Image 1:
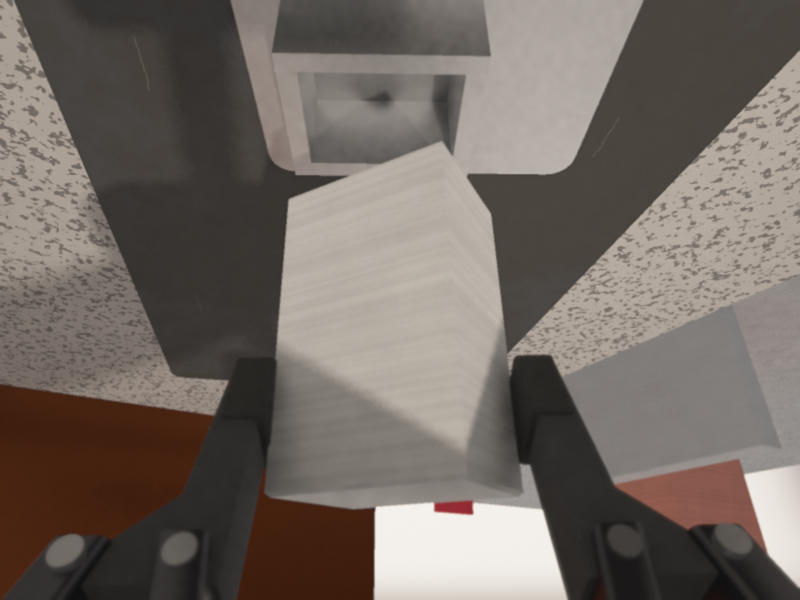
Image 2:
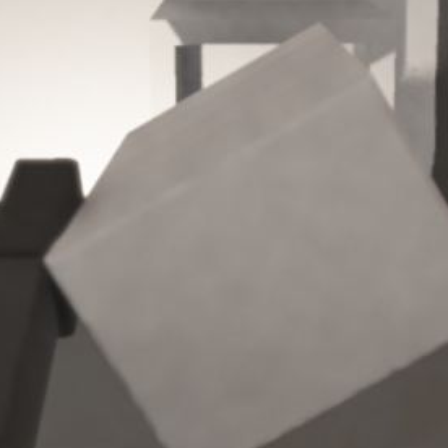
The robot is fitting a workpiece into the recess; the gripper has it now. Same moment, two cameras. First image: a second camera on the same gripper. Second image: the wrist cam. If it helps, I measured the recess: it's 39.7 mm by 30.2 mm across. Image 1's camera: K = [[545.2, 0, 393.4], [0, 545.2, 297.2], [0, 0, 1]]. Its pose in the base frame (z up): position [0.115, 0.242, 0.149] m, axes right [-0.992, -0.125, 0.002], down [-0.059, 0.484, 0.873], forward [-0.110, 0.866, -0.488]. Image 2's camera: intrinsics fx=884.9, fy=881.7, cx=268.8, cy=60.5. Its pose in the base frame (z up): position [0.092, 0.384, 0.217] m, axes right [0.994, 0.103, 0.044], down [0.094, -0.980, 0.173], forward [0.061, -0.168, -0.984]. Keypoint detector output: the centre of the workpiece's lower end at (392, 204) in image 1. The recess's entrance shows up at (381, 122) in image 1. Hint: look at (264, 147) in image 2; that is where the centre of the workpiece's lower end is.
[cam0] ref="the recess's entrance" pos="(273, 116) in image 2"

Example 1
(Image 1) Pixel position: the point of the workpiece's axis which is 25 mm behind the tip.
(394, 299)
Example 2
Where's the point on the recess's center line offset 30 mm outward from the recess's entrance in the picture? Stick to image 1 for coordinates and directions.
(380, 215)
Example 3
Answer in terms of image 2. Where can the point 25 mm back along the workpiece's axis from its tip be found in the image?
(267, 184)
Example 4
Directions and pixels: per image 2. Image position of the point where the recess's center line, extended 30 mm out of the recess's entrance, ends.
(281, 157)
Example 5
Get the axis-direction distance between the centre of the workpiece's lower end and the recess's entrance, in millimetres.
26
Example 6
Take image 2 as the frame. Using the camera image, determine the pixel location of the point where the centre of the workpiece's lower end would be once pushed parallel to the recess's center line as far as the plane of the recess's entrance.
(259, 113)
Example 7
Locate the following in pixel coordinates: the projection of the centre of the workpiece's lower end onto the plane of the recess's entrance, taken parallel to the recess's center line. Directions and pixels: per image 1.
(392, 125)
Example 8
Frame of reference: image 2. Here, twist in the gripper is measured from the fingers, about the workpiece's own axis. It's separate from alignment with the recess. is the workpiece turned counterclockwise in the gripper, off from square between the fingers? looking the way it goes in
yes
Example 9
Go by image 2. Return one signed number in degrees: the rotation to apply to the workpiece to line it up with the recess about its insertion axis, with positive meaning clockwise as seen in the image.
30
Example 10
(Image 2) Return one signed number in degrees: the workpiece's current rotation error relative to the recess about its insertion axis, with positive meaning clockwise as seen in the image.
-30
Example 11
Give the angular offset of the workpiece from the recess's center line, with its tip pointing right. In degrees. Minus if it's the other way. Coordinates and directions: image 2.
1
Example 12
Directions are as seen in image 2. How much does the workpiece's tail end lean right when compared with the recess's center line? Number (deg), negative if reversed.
-1
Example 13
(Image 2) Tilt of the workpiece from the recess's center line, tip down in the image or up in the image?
down
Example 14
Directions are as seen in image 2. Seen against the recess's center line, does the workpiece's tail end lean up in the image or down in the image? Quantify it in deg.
3° up
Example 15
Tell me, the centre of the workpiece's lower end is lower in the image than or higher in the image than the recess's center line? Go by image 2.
higher
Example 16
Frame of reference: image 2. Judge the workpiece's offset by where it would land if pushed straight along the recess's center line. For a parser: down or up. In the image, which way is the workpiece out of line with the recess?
up
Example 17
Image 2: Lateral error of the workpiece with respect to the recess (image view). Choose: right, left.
Left
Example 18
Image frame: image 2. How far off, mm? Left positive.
3 mm
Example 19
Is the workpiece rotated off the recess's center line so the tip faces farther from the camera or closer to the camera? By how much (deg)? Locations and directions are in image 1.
3° closer
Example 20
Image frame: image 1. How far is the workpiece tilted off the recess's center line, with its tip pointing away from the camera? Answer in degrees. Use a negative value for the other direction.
-3
